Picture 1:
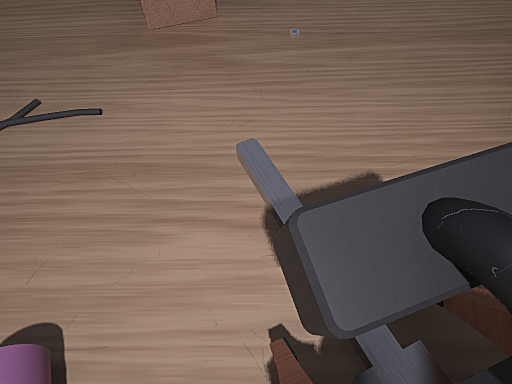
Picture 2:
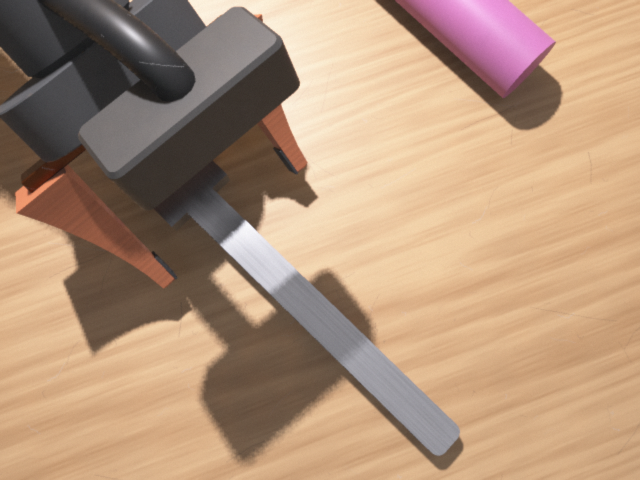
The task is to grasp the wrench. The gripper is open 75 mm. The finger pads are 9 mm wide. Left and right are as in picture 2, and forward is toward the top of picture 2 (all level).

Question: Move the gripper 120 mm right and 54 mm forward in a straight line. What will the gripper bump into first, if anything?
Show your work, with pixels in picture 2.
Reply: Path of the gripper's tip: (235, 222) to (477, 119)
Height above the table: 16 mm to 16 mm
After 103 mm, a finger hits the plastic rod at (471, 50).
Answer: The plastic rod
